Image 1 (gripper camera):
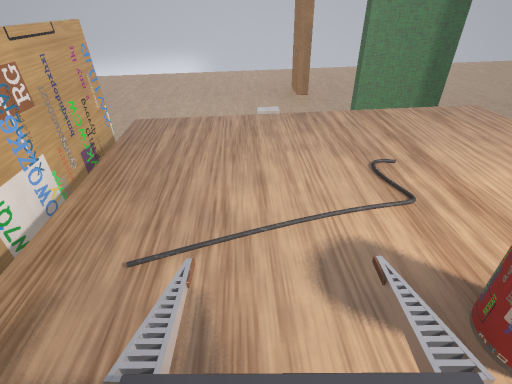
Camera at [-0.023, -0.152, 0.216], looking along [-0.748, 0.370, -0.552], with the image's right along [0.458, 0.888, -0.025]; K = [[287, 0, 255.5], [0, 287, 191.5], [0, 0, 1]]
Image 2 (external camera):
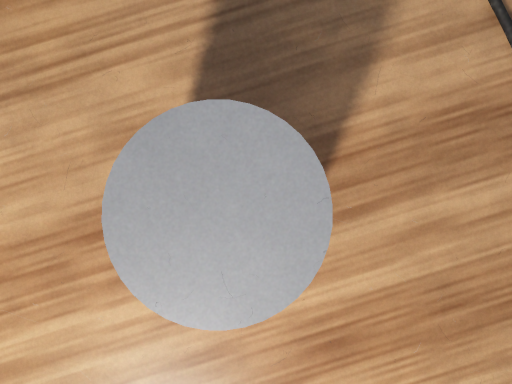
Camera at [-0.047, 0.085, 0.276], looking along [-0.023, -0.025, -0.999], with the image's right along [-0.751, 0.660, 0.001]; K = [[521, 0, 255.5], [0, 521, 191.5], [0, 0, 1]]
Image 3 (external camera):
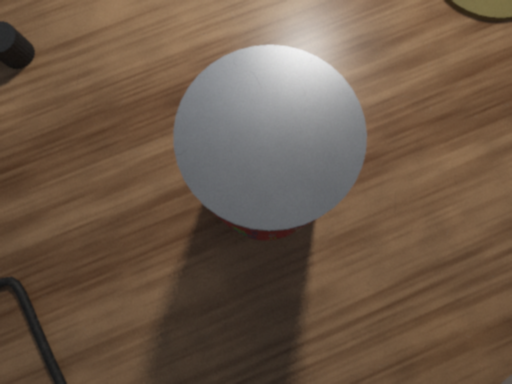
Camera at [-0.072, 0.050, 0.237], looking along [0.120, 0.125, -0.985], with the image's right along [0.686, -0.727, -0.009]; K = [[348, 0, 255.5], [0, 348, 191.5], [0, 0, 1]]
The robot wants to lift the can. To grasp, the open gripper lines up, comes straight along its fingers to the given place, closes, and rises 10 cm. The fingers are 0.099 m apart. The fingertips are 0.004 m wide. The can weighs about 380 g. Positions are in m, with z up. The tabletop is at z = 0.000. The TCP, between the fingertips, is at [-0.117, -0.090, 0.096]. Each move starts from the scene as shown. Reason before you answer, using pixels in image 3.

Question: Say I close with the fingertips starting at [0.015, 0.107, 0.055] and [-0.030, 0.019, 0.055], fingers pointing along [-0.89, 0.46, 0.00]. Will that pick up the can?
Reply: Open fingertips: [292, 68] and [357, 234]
Their height above the table: 0.055 m
Way in: clear.
The fingers overlap it by 0.004 m from their tips.
They meet a corner or a slope.
That's too steep for friction to hold.
Answer: No.

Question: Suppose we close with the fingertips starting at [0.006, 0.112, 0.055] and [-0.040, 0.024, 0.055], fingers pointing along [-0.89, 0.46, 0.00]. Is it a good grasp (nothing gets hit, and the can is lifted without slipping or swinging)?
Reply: Open fingertips: [273, 74] and [337, 241]
Their height above the table: 0.055 m
Way in: clear.
The fingers overlap it by 0.016 m from their tips.
They meet a corner or a slope.
That's too steep for friction to hold.
Answer: No.
